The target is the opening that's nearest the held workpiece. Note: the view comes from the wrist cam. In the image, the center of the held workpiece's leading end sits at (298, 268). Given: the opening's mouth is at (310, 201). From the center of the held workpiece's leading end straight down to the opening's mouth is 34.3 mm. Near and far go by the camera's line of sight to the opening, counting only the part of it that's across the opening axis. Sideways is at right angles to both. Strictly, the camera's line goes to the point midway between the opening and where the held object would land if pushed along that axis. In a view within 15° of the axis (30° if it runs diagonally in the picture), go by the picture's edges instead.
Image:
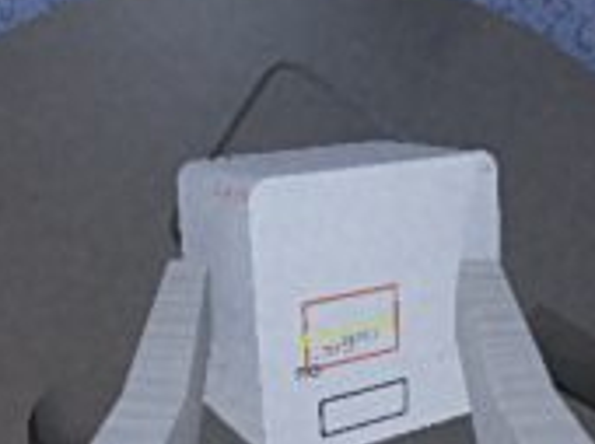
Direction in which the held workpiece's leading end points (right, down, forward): [-0.48, -0.09, 0.87]
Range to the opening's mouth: 17.1 cm
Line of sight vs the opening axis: 17°
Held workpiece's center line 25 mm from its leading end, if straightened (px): (322, 328)
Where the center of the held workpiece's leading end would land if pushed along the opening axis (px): (276, 213)
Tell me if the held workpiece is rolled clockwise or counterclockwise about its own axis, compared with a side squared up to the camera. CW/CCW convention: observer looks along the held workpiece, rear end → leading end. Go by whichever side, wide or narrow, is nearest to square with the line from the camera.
Counterclockwise
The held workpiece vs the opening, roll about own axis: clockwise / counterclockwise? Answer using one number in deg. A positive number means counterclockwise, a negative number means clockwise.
35
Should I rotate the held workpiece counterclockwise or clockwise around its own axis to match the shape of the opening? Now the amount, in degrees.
Clockwise, 35°
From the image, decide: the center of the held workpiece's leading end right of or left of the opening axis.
Left
